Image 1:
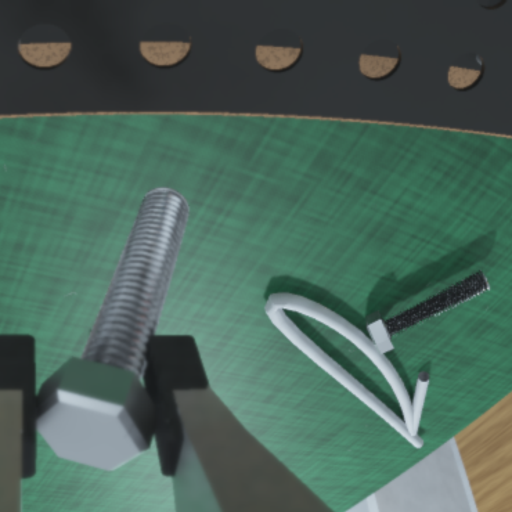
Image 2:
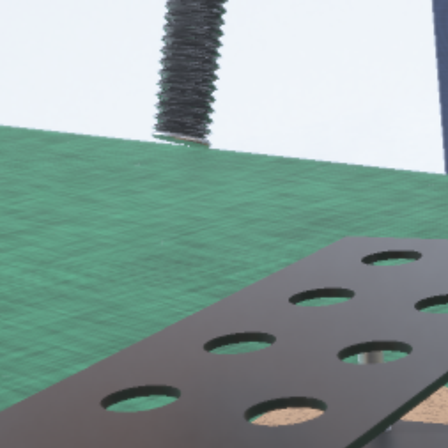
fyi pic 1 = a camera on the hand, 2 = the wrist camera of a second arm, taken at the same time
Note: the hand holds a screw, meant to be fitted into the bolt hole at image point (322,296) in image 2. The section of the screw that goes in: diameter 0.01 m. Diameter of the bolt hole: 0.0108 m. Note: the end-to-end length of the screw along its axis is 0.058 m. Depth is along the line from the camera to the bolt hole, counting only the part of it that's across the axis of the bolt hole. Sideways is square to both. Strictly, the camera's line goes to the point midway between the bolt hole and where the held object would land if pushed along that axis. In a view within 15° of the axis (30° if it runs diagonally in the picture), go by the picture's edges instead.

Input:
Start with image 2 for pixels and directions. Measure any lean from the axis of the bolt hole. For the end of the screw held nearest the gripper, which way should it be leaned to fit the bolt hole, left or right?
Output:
left

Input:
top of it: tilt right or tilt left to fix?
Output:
left

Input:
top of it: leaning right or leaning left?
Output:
right

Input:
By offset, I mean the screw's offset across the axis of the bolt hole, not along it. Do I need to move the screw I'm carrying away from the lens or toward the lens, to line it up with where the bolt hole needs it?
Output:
I need to move it toward the lens.

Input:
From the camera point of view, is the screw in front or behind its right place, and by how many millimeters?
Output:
Behind, 14.9 mm

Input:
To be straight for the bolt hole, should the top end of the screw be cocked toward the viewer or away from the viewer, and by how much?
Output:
Toward the viewer, 14°

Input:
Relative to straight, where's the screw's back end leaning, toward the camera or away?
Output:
It's leaning away from the camera.

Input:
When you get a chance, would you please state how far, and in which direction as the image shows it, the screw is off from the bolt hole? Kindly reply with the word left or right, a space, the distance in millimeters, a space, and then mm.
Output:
left 19.0 mm

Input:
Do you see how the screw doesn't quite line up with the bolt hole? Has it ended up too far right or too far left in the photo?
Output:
It's ended up too far left.

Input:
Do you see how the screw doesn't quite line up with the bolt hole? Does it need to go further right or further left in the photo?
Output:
It needs to go further right.
